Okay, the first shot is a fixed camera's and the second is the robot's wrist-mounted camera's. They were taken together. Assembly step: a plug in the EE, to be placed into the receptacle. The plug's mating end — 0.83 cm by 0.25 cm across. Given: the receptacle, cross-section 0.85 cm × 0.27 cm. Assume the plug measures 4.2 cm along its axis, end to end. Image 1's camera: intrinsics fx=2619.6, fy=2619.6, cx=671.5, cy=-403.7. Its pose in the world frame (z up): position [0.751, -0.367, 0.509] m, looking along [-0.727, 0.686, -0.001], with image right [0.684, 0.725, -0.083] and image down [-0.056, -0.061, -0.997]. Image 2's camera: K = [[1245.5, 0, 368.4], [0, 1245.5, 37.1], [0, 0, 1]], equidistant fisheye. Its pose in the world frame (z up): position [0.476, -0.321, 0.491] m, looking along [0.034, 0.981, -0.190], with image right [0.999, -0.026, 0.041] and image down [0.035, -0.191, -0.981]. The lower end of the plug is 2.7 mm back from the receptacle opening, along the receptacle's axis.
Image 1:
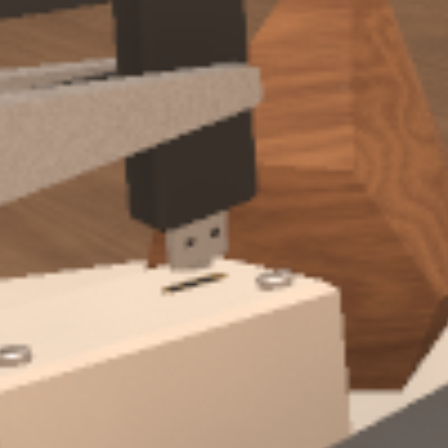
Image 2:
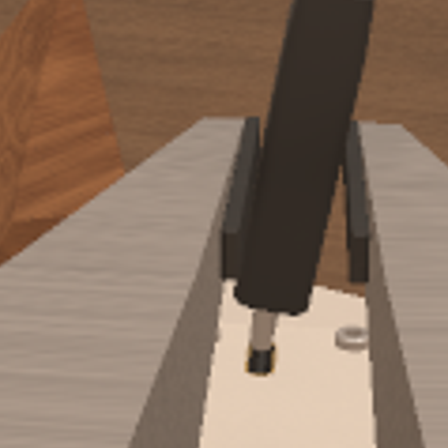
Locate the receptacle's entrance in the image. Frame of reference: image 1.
(194, 283)
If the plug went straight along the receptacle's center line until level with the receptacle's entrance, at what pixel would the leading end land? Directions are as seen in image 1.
(200, 281)
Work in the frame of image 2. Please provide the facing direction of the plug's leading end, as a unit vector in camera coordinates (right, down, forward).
[-0.21, 0.94, 0.28]
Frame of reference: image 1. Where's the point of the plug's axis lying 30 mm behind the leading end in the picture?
(180, 30)
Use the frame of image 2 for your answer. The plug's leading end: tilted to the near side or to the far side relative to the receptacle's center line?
far side
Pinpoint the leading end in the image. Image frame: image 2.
(261, 333)
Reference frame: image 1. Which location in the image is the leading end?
(198, 259)
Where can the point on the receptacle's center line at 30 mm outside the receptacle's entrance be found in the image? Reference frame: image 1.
(174, 41)
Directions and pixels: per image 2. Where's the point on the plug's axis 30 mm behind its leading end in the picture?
(313, 89)
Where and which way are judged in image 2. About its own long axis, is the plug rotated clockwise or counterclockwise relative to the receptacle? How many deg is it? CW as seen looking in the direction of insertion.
counterclockwise, 1 degree
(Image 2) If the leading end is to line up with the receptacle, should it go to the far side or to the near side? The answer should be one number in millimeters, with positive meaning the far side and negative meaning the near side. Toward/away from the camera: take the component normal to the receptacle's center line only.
-0.9
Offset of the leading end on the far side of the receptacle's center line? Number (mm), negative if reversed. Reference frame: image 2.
0.9
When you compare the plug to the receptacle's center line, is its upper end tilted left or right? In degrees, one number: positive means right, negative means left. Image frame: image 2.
10
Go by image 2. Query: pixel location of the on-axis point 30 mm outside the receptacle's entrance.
(265, 102)
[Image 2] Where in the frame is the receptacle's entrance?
(261, 358)
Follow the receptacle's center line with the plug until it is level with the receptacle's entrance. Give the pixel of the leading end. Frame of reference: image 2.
(261, 354)
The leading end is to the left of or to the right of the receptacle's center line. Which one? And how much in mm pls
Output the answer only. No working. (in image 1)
right, 0.7 mm
